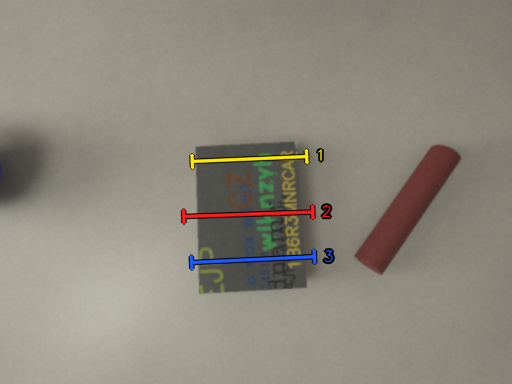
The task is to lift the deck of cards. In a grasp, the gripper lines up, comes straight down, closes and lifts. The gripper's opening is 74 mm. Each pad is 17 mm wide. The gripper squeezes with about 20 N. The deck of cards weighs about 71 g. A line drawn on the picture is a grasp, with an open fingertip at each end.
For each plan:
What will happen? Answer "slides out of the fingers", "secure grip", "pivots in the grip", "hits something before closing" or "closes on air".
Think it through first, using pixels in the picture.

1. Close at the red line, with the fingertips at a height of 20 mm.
Open fingertips: (183, 216) and (312, 211)
Way in: clear.
Between the pads: nothing. They close 3 mm short of it.
Answer: closes on air
